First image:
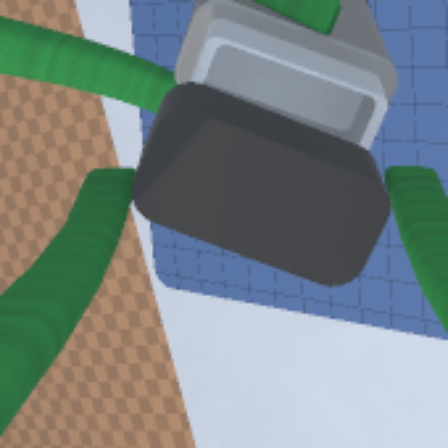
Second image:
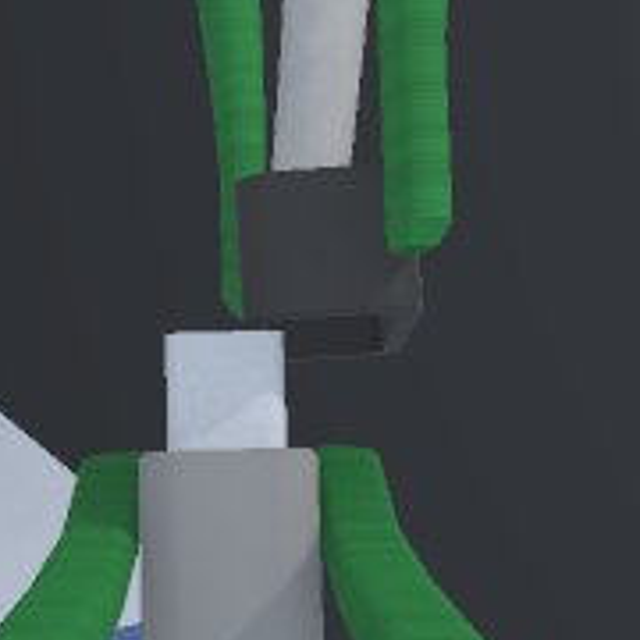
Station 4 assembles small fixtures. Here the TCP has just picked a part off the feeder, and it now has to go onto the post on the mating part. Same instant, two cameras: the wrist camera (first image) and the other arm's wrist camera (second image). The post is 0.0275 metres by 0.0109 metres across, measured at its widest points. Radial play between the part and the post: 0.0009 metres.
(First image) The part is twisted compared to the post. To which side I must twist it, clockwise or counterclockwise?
Counterclockwise

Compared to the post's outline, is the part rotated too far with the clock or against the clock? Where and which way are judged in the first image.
with

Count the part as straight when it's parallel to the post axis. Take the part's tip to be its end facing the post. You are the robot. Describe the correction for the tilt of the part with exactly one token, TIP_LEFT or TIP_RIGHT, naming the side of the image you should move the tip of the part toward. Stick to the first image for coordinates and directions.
TIP_RIGHT

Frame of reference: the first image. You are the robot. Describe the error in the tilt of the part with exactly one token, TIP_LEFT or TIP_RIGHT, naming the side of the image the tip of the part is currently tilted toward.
TIP_LEFT

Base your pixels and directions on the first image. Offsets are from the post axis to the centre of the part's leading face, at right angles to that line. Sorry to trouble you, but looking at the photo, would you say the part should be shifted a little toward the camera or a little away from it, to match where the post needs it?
toward

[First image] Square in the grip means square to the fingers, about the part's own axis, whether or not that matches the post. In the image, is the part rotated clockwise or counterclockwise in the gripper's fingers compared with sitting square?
clockwise

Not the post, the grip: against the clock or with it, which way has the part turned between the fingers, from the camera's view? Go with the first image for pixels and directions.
with

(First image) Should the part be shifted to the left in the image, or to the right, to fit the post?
It should be shifted to the right.
